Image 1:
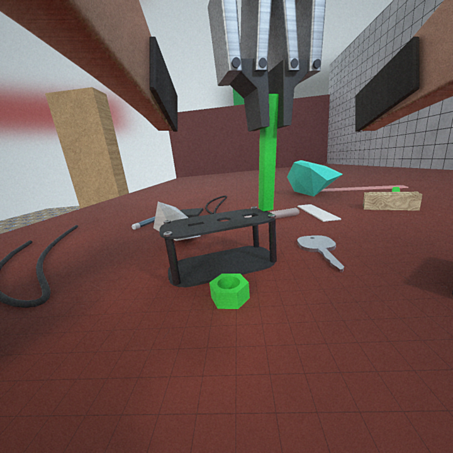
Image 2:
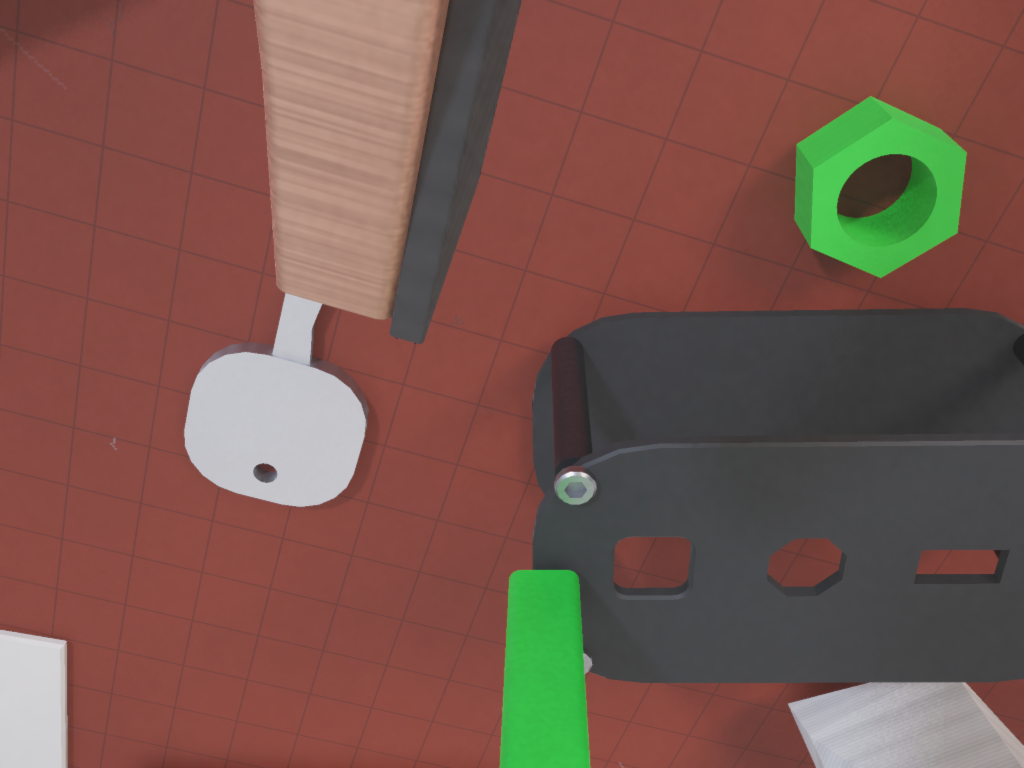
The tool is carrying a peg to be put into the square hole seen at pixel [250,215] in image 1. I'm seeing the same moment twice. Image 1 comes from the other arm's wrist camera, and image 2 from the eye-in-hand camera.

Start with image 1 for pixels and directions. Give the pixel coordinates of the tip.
(265, 209)

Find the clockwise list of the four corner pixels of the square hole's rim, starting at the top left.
(241, 214), (253, 212), (259, 215), (246, 217)

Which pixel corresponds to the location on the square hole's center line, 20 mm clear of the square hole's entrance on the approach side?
(248, 187)

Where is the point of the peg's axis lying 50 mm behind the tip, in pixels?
(268, 138)

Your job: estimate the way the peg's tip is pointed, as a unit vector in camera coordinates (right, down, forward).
[0.05, 0.90, 0.43]

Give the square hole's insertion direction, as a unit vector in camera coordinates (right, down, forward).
[0.09, 0.95, 0.30]

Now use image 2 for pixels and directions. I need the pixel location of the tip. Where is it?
(544, 597)

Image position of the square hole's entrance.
(652, 568)

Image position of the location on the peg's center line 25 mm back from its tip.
(544, 729)

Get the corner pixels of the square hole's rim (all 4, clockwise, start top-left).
(615, 539), (694, 538), (688, 597), (613, 597)

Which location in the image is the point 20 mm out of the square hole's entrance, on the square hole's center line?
(670, 685)

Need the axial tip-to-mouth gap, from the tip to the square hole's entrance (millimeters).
1.7 mm

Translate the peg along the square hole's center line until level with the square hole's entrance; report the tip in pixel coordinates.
(544, 588)

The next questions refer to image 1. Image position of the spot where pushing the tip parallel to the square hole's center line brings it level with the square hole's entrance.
(265, 211)

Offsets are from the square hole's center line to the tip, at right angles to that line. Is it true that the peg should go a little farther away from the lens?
No

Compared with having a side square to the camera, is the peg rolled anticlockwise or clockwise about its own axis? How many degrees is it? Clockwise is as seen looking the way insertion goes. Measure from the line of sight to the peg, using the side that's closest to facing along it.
Unclear from this view: somewhere between 8° anticlockwise and 46° anticlockwise. A closer look or another angle would help.

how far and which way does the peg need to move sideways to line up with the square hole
11.9 mm left

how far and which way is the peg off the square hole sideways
11.9 mm right

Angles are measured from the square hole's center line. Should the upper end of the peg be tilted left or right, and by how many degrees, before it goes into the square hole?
Left, 4 degrees

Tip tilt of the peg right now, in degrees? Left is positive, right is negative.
+4°

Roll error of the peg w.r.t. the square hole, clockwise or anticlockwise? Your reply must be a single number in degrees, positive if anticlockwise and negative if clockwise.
0

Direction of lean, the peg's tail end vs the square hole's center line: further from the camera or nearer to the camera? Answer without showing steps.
nearer
